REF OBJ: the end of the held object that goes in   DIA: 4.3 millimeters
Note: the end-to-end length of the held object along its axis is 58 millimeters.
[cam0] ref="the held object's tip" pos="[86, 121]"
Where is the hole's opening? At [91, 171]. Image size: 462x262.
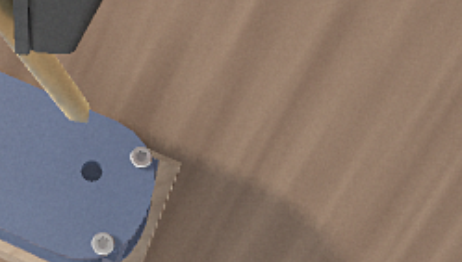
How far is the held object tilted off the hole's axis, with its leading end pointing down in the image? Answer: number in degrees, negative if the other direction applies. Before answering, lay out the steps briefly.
Leading end at [86, 121]
30 mm back along its center line: [35, 53]
If it were straight, that would be at [78, 54]
The difference has a component of 2.4 px up in the image
At about 6.52 px/mm, that's 2.4 / 6.52 = 0.4 mm
Its back end leans asin(0.4 / 30) = 1° that way, so its leading end points down in the image
So: 1
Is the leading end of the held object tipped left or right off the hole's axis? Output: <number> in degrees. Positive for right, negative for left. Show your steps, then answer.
Leading end at [86, 121]
30 mm back along its center line: [35, 53]
If it were straight, that would be at [78, 54]
The difference has a component of 43.7 px left
At about 7.07 px/mm, that's 43.7 / 7.07 = 6.2 mm
Its back end leans asin(6.2 / 30) = 12° that way, so its leading end points right
So: 12
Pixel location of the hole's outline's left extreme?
[81, 171]
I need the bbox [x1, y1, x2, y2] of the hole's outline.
[81, 160, 102, 181]
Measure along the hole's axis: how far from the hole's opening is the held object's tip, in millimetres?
Hard to tell when looking along the axis: probably 31 to 49 mm. A side view would settle it.
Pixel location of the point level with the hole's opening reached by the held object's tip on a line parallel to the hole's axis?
[91, 170]
